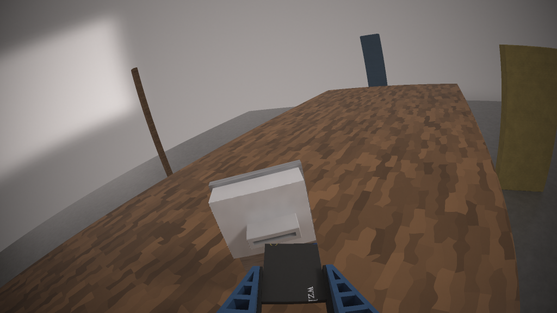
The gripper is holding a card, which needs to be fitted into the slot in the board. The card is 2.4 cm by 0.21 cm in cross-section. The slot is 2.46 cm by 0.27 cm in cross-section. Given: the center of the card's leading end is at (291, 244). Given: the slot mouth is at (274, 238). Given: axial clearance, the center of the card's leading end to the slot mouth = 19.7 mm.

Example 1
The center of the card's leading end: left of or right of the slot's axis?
Right
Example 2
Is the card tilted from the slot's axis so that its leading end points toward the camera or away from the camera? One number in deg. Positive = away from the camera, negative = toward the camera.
-2
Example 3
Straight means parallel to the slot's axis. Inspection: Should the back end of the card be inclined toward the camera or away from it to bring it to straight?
The back end should be inclined 2° toward the camera.
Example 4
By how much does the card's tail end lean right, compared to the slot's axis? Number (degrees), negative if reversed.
-6
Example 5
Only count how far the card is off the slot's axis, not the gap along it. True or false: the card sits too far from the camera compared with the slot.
False
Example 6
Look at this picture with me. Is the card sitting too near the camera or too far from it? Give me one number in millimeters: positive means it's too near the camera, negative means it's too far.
+11 mm
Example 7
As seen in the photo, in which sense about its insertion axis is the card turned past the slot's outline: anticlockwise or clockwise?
clockwise
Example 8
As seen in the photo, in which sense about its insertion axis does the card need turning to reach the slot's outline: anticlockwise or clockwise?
anticlockwise
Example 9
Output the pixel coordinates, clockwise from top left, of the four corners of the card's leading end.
(265, 243), (317, 242), (316, 245), (265, 246)
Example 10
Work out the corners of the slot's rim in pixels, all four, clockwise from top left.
(252, 241), (295, 231), (296, 235), (253, 245)
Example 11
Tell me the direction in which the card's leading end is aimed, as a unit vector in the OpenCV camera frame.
[0.00, -0.40, 0.92]
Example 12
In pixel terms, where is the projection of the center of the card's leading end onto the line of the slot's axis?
(277, 264)
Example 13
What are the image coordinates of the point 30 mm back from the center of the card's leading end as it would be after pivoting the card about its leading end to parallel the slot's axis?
(302, 295)
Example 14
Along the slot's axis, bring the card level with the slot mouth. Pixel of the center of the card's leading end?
(285, 220)
